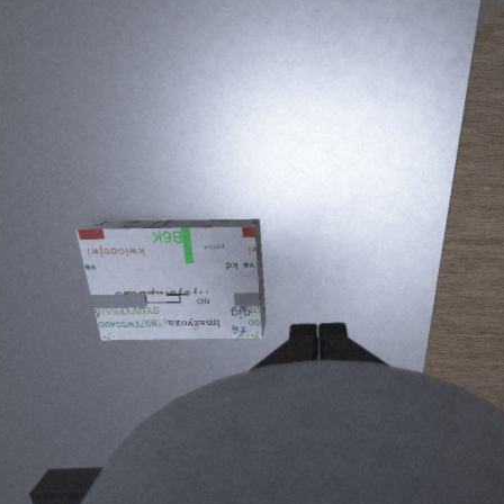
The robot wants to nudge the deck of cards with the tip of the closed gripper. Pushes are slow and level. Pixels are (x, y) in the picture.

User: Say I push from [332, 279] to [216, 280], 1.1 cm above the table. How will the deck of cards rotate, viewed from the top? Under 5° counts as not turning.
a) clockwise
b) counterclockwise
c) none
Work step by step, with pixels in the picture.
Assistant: In the picture, it goes mostly left.
The center of mass is at [180, 279].
The push's line passes through the center of mass.
Pushing left, through the center of mass, slides it with almost no turn.
Answer: c
